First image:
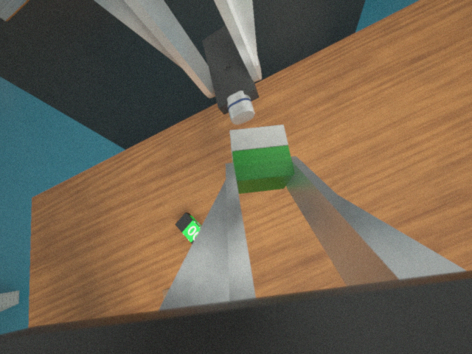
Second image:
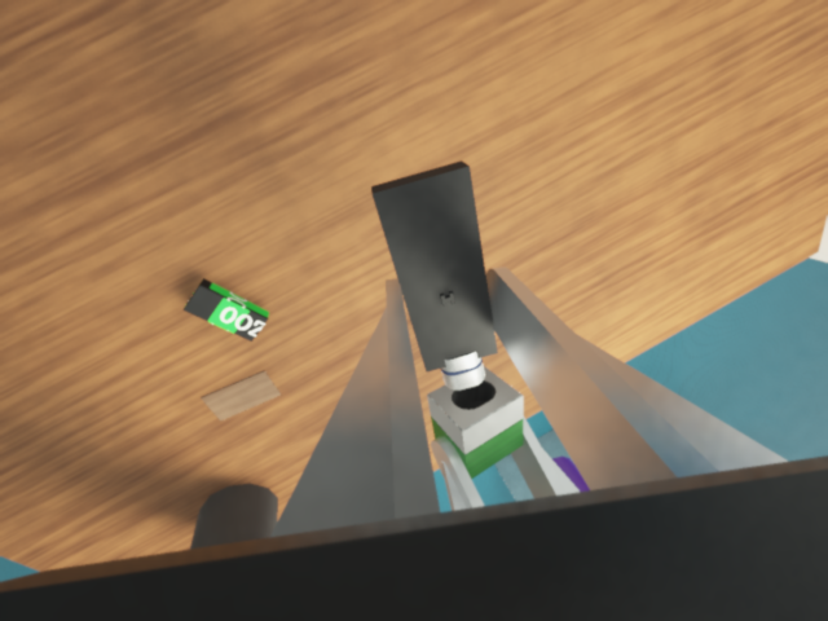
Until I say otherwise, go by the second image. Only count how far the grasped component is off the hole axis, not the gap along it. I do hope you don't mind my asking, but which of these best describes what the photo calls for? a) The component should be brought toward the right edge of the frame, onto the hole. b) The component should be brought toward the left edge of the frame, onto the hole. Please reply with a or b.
a
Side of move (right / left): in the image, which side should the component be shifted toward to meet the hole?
Right
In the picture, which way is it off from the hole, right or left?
left
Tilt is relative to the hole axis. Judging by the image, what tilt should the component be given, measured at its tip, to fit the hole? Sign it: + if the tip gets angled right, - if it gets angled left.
-5°
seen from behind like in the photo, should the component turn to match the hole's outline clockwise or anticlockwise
anticlockwise
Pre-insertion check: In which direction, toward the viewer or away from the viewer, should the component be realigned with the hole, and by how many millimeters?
Away from the viewer, 5.2 mm
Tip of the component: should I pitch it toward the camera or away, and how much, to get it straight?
Toward, 4°
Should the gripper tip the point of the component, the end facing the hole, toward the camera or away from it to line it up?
Toward the camera
